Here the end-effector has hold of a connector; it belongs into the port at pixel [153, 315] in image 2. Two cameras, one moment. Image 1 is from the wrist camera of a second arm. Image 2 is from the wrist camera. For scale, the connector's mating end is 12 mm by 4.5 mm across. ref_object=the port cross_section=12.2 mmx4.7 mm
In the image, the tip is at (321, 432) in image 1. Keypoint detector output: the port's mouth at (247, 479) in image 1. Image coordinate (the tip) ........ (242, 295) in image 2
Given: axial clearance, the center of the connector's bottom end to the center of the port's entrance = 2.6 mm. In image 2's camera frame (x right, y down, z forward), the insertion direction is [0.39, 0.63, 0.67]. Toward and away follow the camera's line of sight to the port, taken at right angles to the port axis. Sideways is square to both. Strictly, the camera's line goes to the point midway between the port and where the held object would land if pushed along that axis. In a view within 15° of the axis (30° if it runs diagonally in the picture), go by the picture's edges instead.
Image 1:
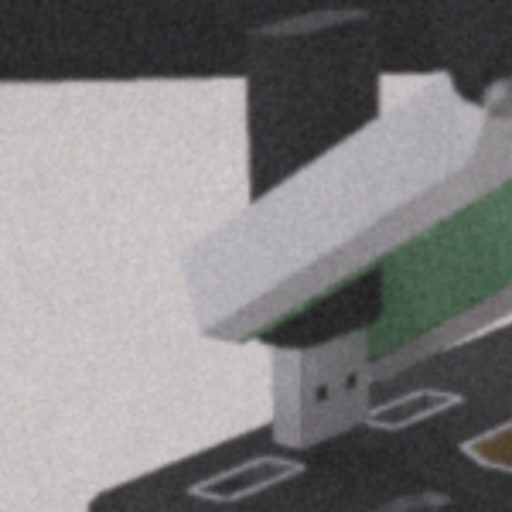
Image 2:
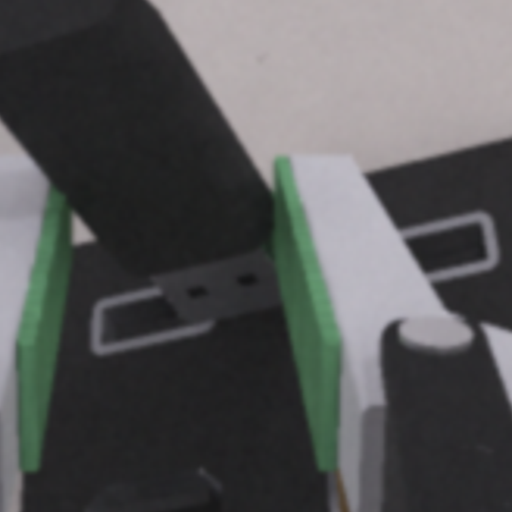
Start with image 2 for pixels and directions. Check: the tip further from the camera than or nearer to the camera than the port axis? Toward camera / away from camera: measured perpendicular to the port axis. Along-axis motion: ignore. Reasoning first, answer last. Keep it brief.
Image 2: tip at (242, 295), port at (153, 315)
Image 1: tip at (321, 432), port at (247, 479)
Let g be the gap along the axis, d the offset away from image 2's camera, and s the offset to the right in image 2
s ≈ 8.6 mm
In image 2 it looks -4.3 mm out along the axis: 0.62 g + 0.78 d - 0.04 s = -4.3
In image 1 it looks 4.8 mm out along the axis: 0.94 g + 0.06 d + 0.32 s = 4.8
Solving: g = 2.6 mm, d = -7.2 mm
So: Nearer
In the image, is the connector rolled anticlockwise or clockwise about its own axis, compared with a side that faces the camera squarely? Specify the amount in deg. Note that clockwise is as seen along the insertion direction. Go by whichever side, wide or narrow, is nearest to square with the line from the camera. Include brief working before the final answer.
Across its tip, its midline runs from (188, 308) to (298, 282)
Square to the camera, that would run from (194, 330) to (289, 260)
So it's rolled about 28° clockwise
So: Clockwise, 28 degrees
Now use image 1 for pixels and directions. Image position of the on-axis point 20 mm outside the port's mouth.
(241, 304)
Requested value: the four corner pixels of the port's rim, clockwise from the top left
(195, 490), (266, 460), (298, 467), (227, 498)
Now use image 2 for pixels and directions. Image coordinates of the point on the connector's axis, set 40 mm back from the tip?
(68, 51)
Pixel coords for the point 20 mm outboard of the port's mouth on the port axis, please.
(71, 212)
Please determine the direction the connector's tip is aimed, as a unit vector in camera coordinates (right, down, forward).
[0.40, 0.63, 0.67]
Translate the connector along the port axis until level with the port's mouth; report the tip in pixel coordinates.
(251, 308)
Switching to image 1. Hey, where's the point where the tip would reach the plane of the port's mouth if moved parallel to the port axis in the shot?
(322, 454)
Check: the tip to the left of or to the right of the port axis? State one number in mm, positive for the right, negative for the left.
8.5
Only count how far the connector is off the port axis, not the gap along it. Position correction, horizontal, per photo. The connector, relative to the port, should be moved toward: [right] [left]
Left
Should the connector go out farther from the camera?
No
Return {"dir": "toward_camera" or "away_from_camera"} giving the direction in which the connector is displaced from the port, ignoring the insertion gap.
{"dir": "away_from_camera"}
